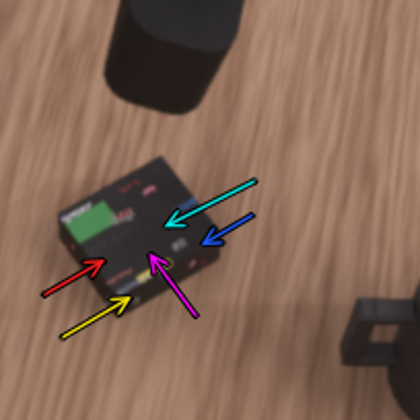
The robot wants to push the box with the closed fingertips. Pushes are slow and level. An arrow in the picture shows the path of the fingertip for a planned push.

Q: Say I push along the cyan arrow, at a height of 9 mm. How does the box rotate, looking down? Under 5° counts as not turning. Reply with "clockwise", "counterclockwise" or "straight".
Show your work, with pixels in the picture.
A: The push goes from [254, 181] to [166, 225].
In the picture, it goes mostly left.
The center of mass is at [139, 236]. Projected to the push's height, it's at [139, 242].
The push's line passes through the center of mass.
Pushing left, through the center of mass, slides it with almost no turn.
Answer: straight
